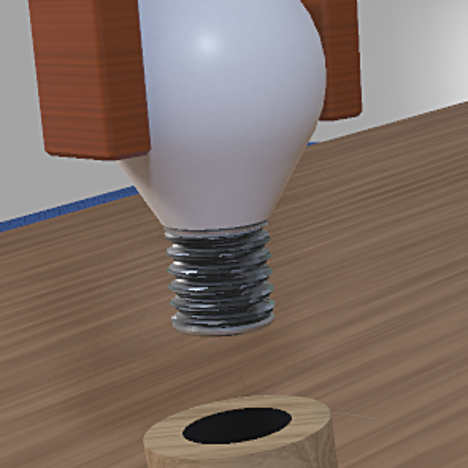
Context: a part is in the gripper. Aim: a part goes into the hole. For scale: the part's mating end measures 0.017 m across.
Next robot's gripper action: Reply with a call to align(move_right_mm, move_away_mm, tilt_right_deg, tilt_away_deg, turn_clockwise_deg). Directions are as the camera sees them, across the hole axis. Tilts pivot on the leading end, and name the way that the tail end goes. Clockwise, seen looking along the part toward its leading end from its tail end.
align(-0.4, 0.3, -4, 0, 0)
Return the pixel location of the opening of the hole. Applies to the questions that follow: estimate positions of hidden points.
[237, 425]
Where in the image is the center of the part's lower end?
[224, 324]
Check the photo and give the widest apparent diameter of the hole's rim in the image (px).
110 px
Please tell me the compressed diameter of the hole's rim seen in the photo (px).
33 px
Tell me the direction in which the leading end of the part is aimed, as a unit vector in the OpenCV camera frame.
[0.06, 0.95, 0.31]
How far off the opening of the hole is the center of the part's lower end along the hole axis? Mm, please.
17 mm
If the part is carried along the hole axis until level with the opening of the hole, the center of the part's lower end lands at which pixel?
[239, 425]
